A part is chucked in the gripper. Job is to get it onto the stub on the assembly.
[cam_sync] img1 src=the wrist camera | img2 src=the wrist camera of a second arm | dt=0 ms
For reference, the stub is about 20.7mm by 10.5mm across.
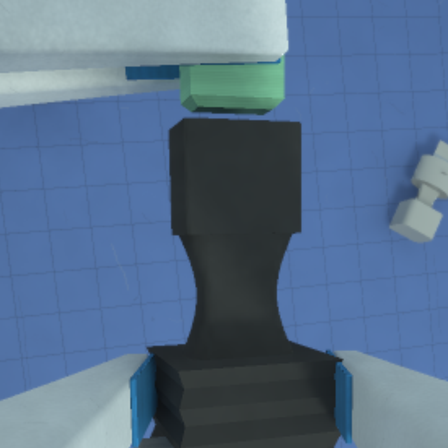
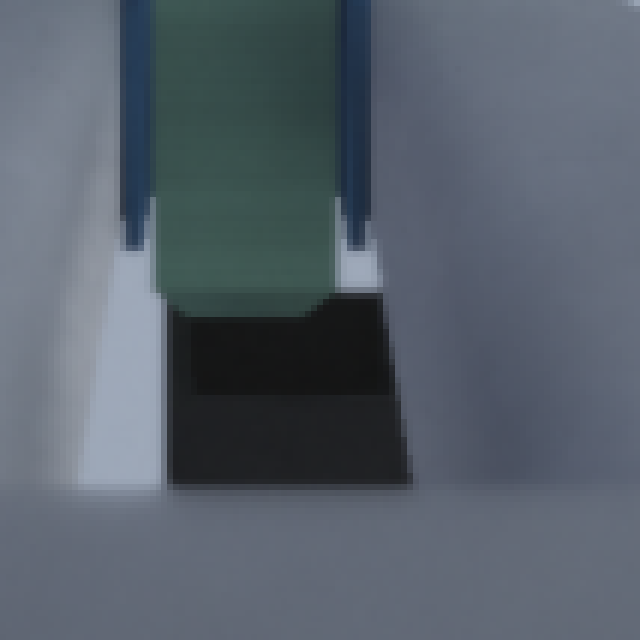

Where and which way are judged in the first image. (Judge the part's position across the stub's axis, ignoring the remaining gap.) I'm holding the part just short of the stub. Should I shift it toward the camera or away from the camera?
I should shift it away from the camera.
